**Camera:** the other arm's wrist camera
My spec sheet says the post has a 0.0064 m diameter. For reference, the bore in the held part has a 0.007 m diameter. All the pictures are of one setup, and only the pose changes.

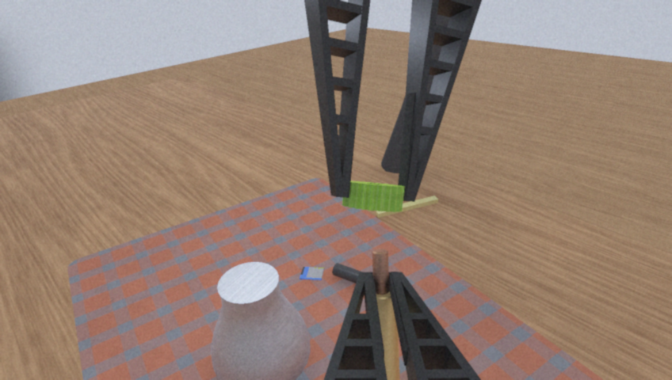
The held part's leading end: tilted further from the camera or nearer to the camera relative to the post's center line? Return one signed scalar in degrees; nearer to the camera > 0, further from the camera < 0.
+3

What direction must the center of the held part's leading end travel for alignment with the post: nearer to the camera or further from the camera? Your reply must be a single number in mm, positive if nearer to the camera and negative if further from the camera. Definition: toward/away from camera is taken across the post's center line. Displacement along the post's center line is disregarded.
+4.8

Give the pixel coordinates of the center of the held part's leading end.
(371, 207)

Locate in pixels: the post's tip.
(379, 250)

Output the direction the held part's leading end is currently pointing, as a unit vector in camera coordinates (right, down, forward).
[-0.09, 0.99, 0.06]

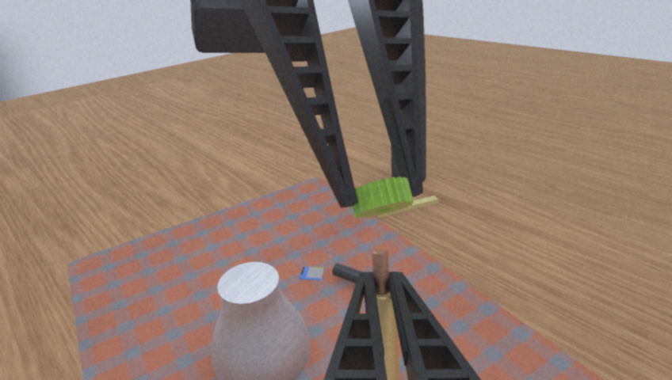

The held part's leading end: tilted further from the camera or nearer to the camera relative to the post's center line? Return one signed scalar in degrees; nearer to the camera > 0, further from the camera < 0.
+17

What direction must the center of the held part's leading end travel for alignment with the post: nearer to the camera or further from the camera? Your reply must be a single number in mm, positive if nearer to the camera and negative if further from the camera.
+3.7

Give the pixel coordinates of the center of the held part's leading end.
(384, 210)

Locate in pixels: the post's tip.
(379, 250)

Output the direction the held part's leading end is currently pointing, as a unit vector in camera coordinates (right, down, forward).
[0.22, 0.95, -0.22]

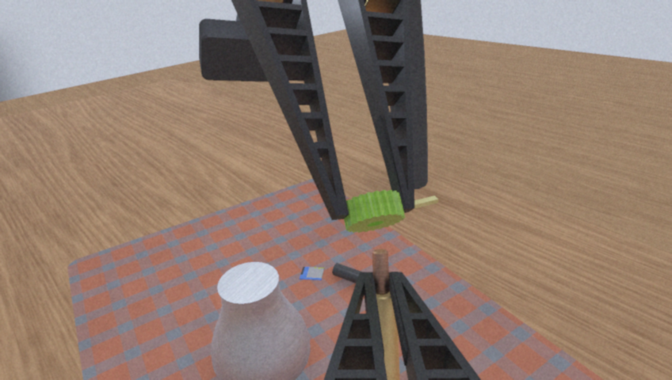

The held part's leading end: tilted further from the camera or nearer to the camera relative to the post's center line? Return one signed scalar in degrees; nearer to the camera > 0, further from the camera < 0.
+23

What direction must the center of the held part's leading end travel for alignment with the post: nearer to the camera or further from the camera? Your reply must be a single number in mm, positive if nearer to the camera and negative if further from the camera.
+3.2

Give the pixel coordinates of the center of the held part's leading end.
(375, 223)

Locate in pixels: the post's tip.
(379, 250)

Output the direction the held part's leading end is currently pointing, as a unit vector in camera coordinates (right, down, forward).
[0.19, 0.93, -0.32]

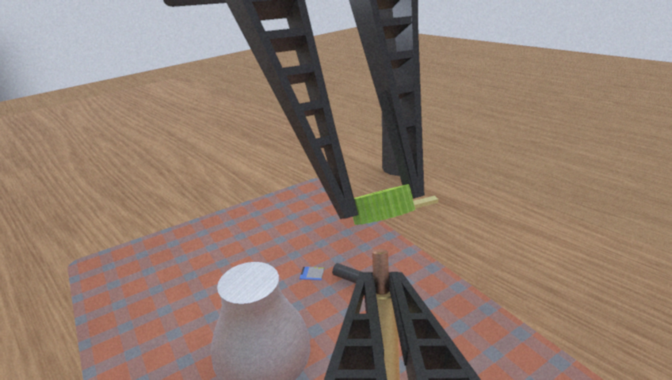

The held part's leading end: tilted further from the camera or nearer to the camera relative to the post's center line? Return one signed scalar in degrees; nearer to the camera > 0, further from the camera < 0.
+4

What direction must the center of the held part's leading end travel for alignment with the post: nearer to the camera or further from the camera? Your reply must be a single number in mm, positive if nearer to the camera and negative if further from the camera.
-1.9

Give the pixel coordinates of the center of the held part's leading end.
(384, 216)

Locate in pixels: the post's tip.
(379, 250)

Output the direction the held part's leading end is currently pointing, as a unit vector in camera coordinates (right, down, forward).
[0.25, 0.97, 0.00]

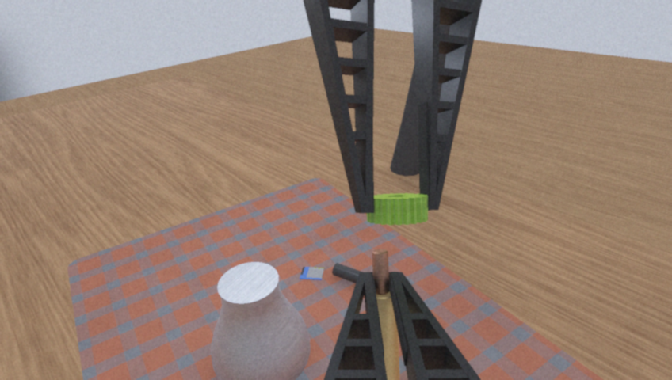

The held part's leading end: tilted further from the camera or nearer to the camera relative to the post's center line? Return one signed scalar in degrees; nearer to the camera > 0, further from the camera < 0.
+1

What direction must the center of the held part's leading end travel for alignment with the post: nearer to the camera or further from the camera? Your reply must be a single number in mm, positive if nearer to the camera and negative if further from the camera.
+4.6

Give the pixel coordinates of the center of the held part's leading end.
(397, 220)

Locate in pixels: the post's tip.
(379, 250)

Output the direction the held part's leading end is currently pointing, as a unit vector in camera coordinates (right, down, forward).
[0.04, 1.00, 0.07]
